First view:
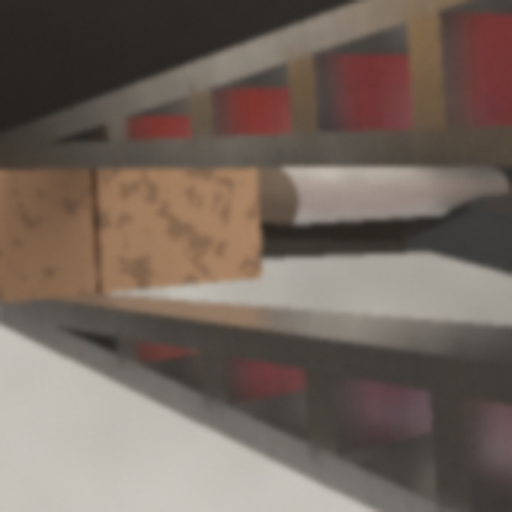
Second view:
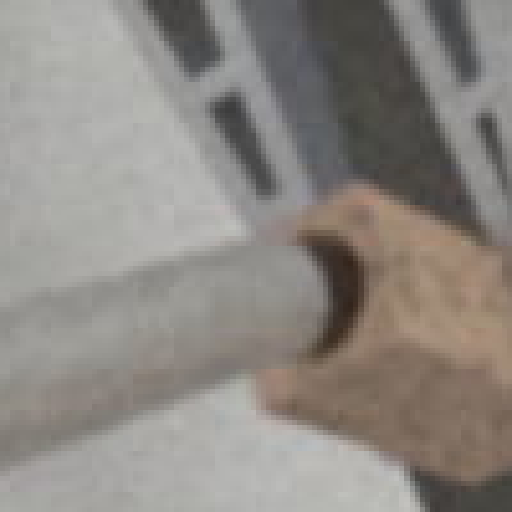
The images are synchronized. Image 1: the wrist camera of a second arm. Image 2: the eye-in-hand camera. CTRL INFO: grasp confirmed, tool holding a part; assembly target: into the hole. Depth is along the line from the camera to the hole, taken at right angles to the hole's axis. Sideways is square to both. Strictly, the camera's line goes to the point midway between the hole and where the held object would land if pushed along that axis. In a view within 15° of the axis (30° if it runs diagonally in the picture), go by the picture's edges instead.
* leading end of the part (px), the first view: (264, 200)
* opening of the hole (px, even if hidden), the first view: (224, 217)
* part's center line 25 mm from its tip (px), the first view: (343, 198)
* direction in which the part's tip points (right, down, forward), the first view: [-0.65, -0.07, -0.76]
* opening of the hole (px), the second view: (307, 296)
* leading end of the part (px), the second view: (268, 298)
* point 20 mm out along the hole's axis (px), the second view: (163, 235)
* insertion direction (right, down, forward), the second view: [0.56, 0.18, 0.81]
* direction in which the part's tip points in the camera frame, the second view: [0.45, -0.22, 0.87]
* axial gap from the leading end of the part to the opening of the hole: 10 mm
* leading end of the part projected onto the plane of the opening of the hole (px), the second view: (333, 325)
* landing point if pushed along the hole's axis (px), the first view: (207, 204)
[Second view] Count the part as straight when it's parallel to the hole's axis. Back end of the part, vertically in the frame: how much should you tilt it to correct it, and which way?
18°, up
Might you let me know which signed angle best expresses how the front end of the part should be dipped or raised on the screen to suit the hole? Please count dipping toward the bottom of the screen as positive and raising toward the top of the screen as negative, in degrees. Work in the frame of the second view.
+18°
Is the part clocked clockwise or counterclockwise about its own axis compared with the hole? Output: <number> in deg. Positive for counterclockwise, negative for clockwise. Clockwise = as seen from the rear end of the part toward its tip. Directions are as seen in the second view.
2
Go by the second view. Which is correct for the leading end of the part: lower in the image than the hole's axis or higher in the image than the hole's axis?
lower
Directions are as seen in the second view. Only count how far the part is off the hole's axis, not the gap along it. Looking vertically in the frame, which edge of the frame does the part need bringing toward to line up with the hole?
The top edge
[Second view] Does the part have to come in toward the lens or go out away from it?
out
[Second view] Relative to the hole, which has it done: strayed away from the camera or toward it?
toward
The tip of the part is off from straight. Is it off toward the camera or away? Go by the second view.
away
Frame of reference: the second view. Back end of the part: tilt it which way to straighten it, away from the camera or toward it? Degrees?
Away from the camera, 16°
